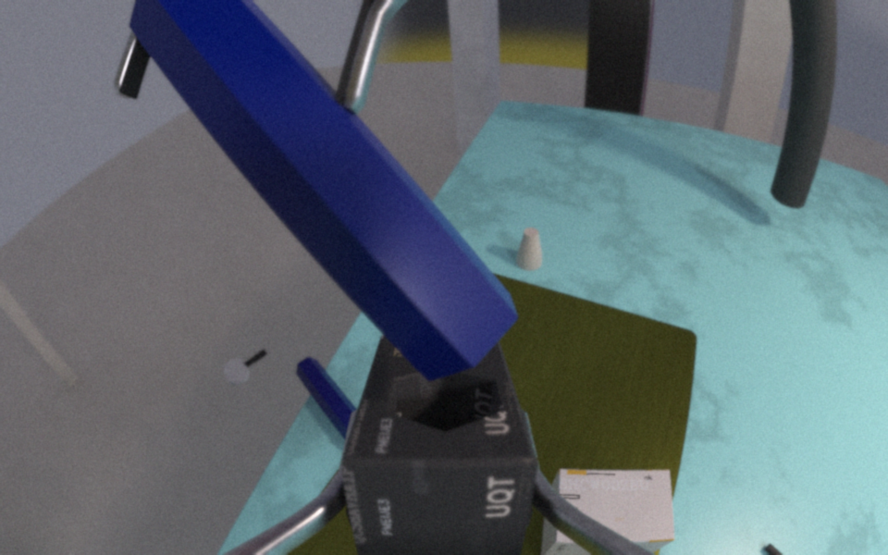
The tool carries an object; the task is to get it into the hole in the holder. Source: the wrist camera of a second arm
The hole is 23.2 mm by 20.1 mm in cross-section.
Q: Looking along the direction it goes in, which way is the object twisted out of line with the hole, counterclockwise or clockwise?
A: It's twisted 3° clockwise out of line.
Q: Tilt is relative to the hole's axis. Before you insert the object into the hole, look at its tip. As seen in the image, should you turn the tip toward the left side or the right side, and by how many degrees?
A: The left side, 40 degrees
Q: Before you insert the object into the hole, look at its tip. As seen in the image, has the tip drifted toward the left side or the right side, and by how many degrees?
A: The right side, 40 degrees
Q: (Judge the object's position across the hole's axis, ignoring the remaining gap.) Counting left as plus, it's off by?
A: -5 mm
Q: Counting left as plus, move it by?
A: 5 mm
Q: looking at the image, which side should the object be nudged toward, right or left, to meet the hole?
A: left
